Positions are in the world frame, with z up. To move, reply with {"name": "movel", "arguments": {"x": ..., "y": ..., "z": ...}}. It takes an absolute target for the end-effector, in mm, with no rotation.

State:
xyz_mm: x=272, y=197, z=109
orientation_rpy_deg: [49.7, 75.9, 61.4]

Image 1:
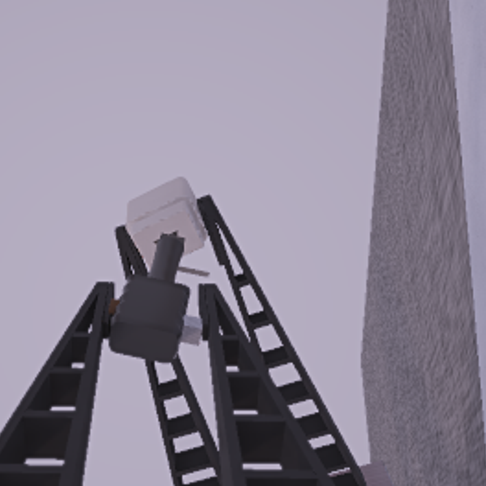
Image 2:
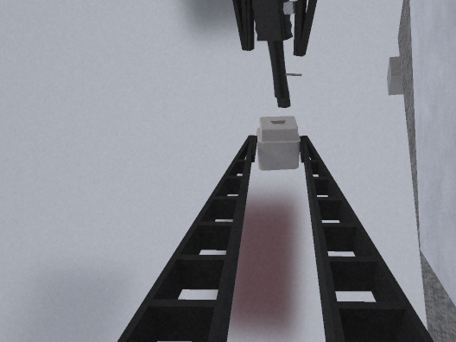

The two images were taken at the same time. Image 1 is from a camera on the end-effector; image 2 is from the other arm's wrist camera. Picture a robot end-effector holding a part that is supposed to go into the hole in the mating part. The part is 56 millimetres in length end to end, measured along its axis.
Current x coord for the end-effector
272 mm
